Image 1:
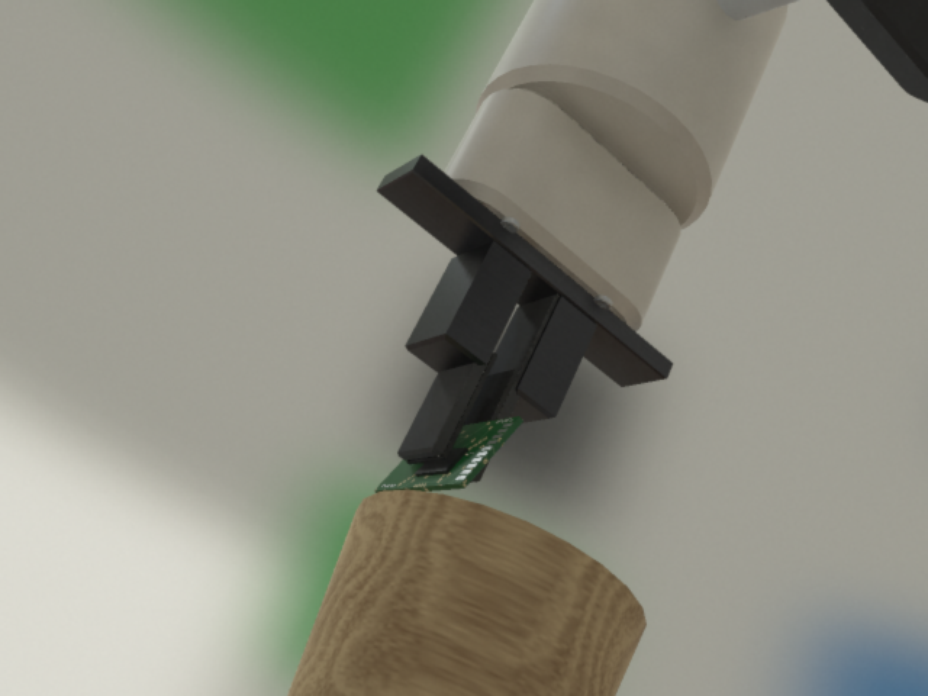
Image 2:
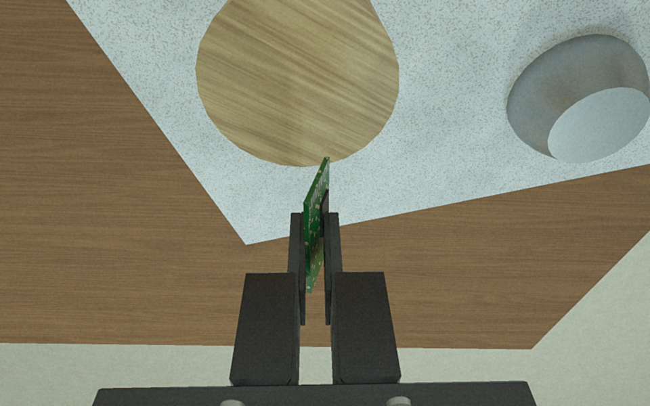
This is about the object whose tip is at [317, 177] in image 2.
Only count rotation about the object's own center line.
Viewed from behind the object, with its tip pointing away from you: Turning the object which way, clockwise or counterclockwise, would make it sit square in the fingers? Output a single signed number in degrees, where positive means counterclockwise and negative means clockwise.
-16.2
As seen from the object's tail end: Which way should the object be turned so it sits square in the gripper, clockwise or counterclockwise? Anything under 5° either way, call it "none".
clockwise
